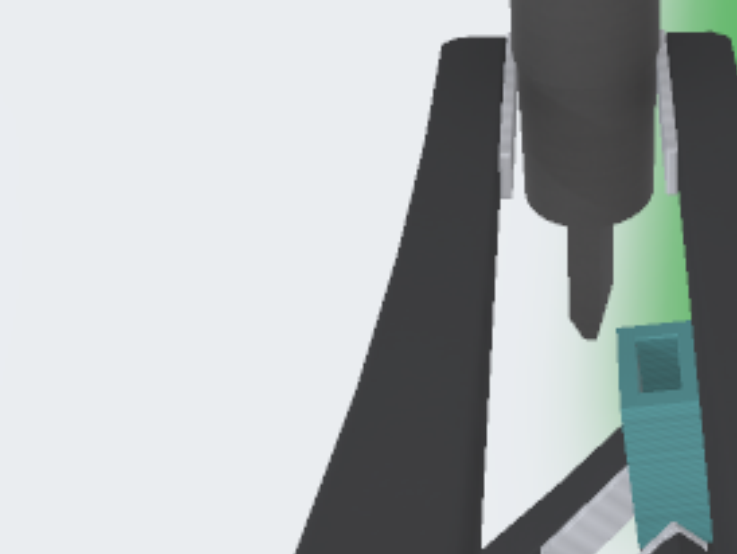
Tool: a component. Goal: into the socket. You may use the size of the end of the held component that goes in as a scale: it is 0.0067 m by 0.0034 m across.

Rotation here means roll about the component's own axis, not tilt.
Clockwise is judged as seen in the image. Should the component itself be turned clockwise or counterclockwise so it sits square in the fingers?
counterclockwise
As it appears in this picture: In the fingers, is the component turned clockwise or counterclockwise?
clockwise
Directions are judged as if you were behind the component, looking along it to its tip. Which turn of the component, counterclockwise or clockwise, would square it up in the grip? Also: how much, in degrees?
counterclockwise, 12°
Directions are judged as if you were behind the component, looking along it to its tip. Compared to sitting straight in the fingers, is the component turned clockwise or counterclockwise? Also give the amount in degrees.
clockwise, 12°
